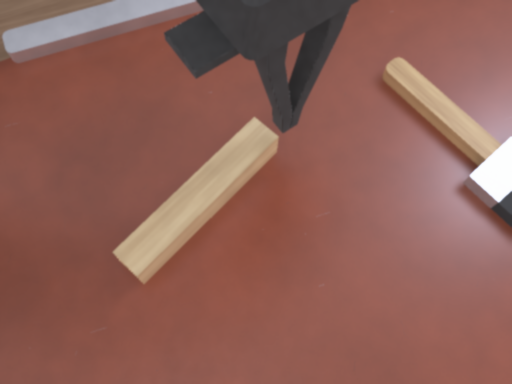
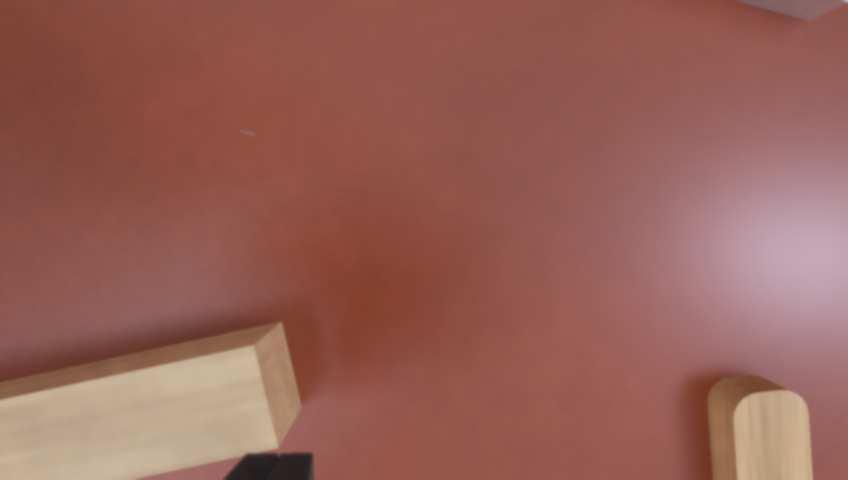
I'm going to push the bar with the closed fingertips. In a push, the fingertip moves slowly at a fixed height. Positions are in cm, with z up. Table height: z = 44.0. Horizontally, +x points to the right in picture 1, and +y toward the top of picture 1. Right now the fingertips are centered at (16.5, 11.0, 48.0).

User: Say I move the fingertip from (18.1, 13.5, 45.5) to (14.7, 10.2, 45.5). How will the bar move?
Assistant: It slides along with almost no turn.
